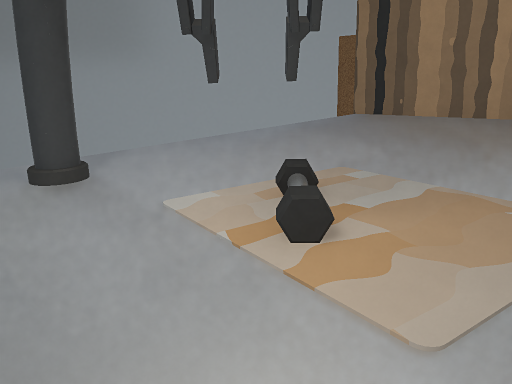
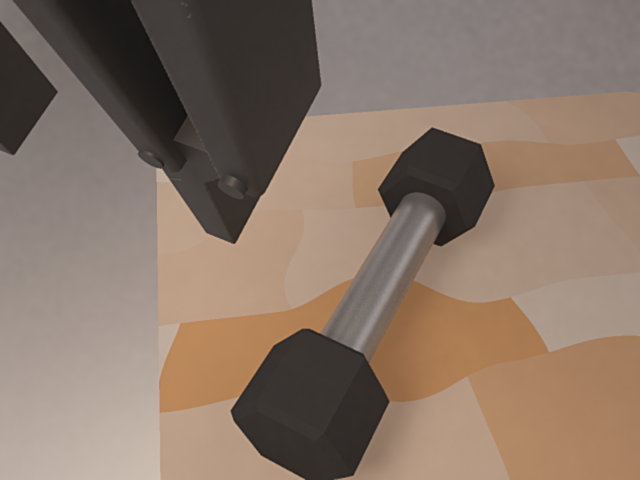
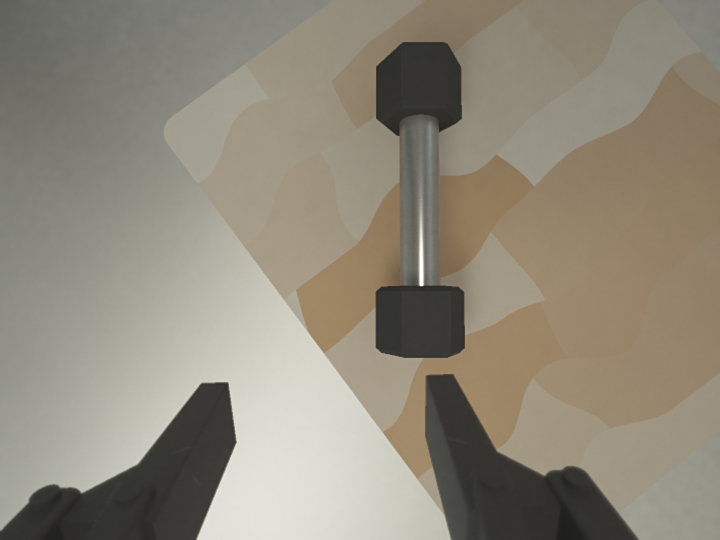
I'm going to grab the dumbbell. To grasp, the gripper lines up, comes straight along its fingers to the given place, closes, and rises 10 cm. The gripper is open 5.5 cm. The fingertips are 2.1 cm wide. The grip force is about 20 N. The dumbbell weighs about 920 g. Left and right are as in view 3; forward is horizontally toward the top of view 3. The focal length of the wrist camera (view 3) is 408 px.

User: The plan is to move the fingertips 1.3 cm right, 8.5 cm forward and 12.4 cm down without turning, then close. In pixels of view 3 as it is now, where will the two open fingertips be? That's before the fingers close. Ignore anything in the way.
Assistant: (321, 212) and (412, 209)

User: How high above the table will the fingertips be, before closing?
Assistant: 2.3 cm

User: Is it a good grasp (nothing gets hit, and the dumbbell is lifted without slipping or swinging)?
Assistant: No.

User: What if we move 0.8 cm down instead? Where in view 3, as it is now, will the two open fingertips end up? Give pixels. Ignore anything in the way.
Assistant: (241, 405) and (420, 399)

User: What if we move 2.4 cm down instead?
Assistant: (254, 393) and (414, 388)
